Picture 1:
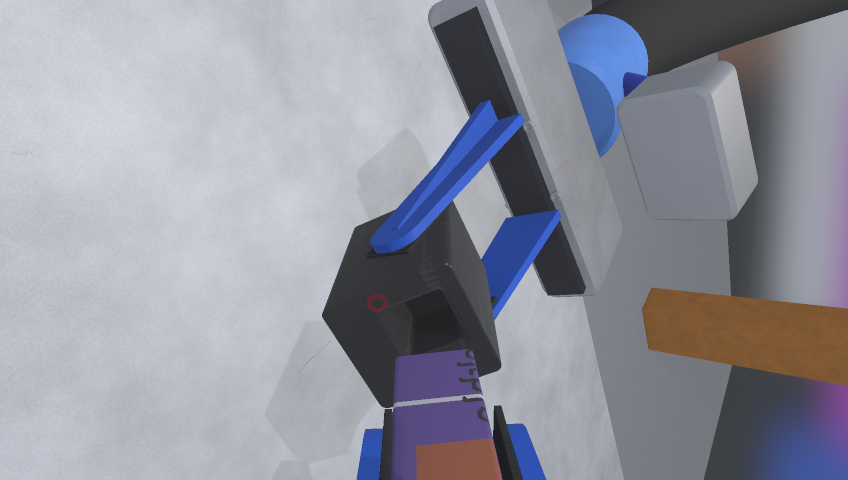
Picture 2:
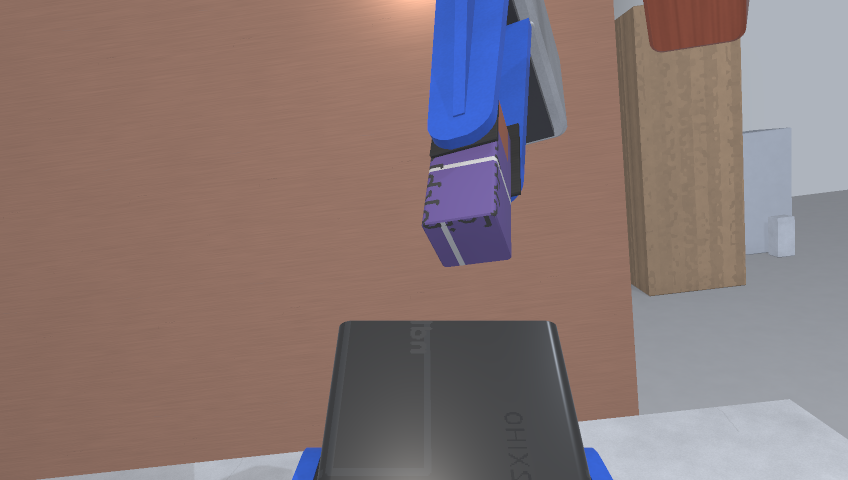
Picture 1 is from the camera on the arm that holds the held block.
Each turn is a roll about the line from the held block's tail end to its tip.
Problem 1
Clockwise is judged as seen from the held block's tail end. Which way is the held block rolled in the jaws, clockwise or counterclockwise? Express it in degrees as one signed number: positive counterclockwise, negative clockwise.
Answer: 5
